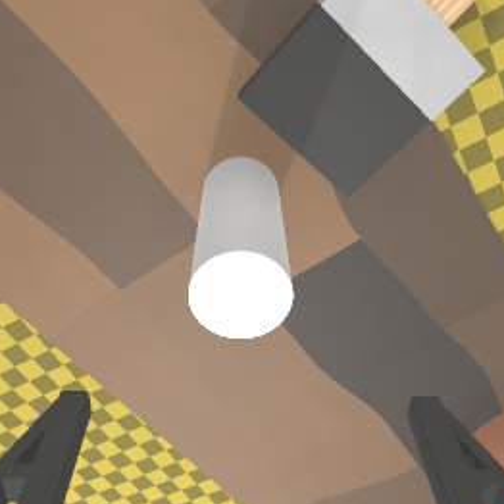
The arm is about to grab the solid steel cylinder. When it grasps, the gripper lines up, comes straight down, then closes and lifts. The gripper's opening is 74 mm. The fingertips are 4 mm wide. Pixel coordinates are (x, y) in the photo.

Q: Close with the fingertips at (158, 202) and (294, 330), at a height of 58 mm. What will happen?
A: It's held firmly, and lifts cleanly.
